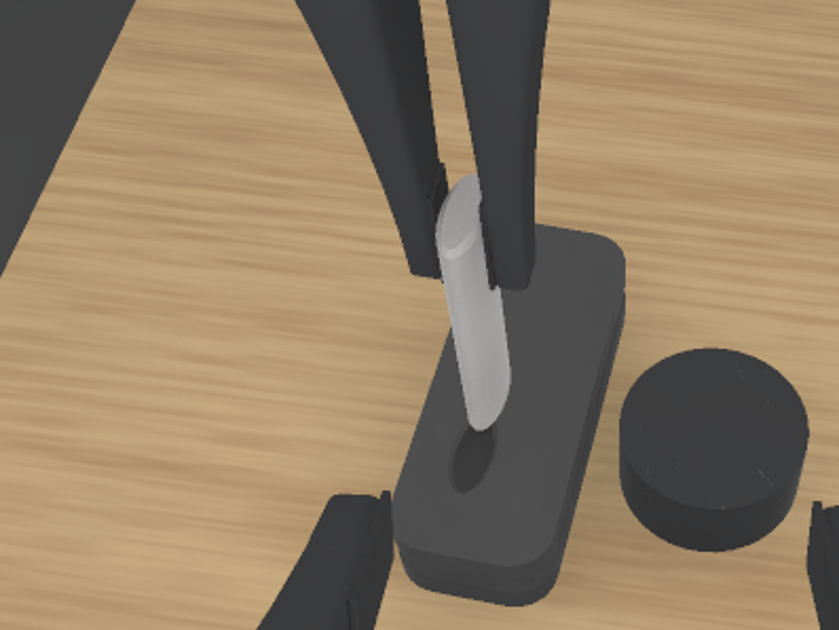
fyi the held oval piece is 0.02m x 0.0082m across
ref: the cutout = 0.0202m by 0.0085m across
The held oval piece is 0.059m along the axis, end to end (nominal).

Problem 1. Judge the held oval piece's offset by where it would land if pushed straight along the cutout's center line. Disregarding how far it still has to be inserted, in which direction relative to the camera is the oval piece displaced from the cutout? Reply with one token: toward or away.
toward
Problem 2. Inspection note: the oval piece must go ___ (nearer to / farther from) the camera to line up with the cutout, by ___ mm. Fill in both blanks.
Farther from, 1.9 mm
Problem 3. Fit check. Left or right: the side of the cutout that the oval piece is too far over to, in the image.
Right
